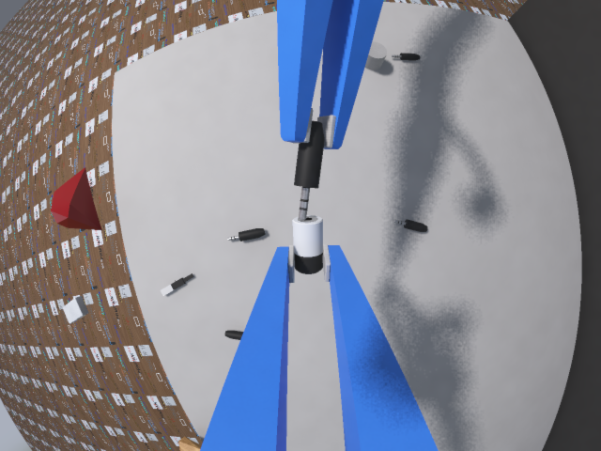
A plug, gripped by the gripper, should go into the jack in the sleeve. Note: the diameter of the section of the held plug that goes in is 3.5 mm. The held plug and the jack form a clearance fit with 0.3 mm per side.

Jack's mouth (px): [307, 219]
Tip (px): [302, 219]
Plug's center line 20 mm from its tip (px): [307, 172]
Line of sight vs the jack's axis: 74°
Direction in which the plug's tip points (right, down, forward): [-0.12, 0.96, 0.24]
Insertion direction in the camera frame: [0.03, 0.94, 0.34]
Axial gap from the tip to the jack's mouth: 1 mm
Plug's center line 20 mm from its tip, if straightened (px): [300, 172]

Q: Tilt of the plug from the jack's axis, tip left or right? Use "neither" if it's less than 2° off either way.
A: Left

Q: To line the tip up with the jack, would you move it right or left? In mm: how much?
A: 2 mm right

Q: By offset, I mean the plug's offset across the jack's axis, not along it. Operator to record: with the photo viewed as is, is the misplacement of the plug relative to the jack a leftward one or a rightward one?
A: Leftward
